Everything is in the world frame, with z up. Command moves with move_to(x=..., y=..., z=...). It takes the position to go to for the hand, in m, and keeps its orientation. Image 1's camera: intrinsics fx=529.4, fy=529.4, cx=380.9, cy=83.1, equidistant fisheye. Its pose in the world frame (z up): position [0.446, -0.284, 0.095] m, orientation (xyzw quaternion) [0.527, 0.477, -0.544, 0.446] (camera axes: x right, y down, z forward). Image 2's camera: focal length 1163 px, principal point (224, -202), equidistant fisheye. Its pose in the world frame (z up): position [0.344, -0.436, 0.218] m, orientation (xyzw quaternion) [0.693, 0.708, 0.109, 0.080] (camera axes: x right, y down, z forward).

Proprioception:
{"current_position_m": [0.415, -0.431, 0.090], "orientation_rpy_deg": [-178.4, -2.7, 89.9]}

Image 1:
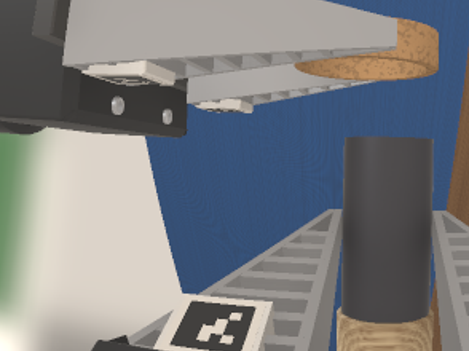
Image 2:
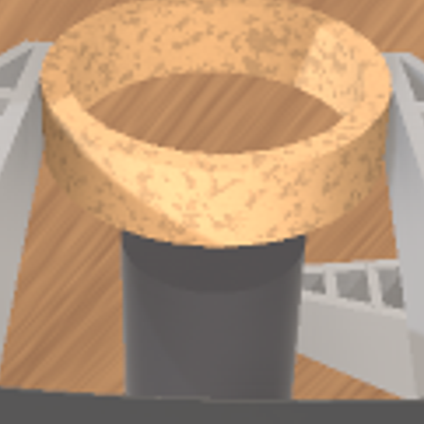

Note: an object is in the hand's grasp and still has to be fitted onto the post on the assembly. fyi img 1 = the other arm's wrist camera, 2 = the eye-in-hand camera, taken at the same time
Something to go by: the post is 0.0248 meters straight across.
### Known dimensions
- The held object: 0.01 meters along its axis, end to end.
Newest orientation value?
[-178.4, -2.7, 89.9]

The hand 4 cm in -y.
move_to(x=0.415, y=-0.471, z=0.090)

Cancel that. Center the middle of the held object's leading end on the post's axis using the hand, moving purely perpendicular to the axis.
move_to(x=0.415, y=-0.430, z=0.083)
